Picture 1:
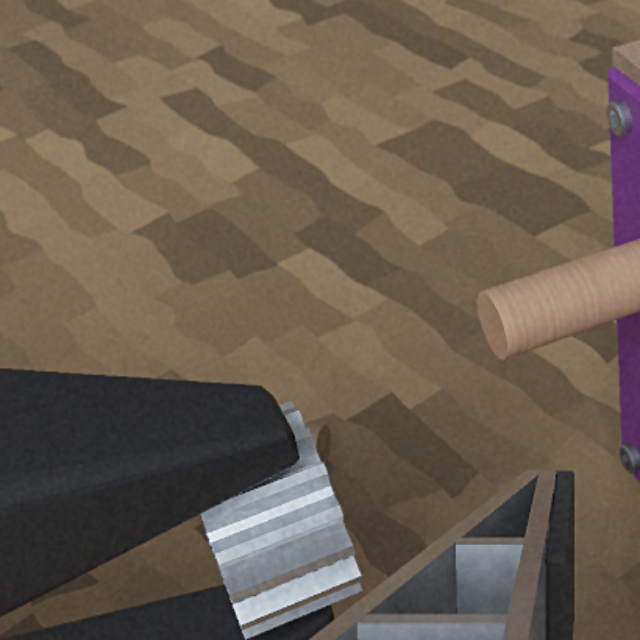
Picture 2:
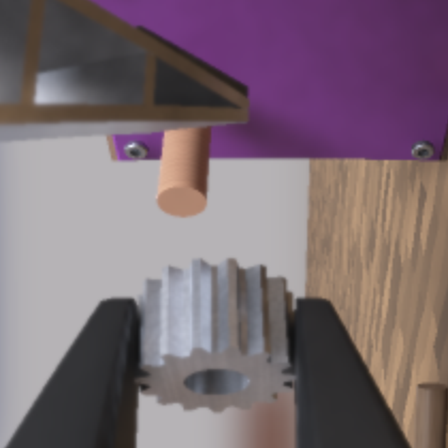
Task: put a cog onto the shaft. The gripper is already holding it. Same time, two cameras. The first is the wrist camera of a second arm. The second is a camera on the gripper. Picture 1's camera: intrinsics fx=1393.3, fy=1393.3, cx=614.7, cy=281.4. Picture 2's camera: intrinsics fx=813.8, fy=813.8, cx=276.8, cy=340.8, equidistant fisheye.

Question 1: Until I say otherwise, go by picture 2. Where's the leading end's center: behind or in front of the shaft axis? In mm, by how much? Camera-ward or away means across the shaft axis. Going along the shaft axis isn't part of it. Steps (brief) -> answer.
Picture 2: leading end at (215, 299), shaft at (181, 202)
Picture 1: leading end at (325, 496), shaft at (492, 325)
Let g be the gap along the axis, d the offset away from picture 2's camera, and s the offset to the right in picture 2
s ≈ 7.1 mm
In picture 2 it looks 15.5 mm out along the axis: 0.79 g + 0.61 d - 0.02 s = 15.5
In picture 1 it looks 13.6 mm across the axis (down is positive): -0.71 d + 0.7 s = 13.6
Solving: g = 29.2 mm, d = -12.2 mm
=> In front, 12.2 mm

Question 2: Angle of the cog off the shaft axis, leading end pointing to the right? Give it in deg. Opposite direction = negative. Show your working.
Leading end at (215, 299)
10 mm back along its center line: (215, 353)
If it were straight, that would be at (212, 353)
The difference has a component of 3.2 px to the right
At about 6.27 px/mm, that's 3.2 / 6.27 = 0.5 mm
Its tail end leans asin(0.5 / 10) = 3° that way, so its leading end points to the left
=> -3

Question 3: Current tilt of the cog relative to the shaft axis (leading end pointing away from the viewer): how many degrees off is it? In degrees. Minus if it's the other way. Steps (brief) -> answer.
If it were straight, the cog would be seen about 59° from end-on
It's seen about 61° from end-on
Its tail end leans 61 - 59 = 2° away from the viewer, so its leading end points toward the viewer
=> -2
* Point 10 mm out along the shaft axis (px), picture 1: (424, 348)
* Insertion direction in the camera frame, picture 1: [0.88, -0.30, 0.38]
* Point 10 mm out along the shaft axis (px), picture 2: (178, 243)
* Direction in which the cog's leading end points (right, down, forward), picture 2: [-0.05, -0.90, 0.44]
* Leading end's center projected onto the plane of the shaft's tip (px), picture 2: (221, 165)
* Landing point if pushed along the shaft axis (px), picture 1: (531, 418)
